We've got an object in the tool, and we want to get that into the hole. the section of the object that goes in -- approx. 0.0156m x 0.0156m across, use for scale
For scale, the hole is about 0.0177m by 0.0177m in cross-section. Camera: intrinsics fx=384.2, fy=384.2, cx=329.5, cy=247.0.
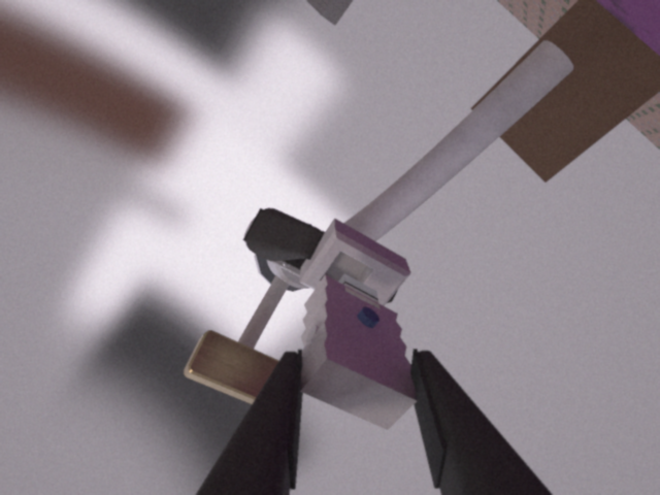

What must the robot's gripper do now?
It's lined up and straight, so guide it straight in.
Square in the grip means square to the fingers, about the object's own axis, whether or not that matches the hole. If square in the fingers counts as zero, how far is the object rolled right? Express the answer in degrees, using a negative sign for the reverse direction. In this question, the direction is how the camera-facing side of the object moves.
+32
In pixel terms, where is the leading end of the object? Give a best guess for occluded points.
(350, 295)
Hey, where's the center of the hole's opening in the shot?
(346, 275)
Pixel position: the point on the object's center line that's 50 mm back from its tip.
(358, 389)
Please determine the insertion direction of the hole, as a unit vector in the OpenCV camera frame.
[0.00, -0.45, 0.89]
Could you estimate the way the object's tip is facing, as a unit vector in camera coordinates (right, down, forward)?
[0.00, -0.44, 0.90]
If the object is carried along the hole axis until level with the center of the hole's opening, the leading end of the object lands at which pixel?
(348, 274)
